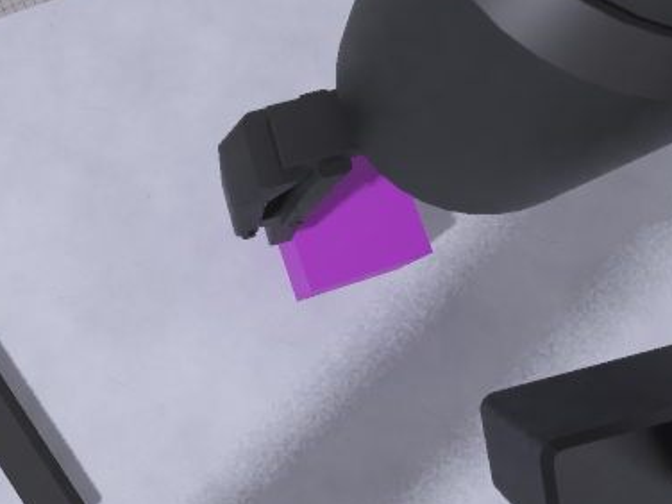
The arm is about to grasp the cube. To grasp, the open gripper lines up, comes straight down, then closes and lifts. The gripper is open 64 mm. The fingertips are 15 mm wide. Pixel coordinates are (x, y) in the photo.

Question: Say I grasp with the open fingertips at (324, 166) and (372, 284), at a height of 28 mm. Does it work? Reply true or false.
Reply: true
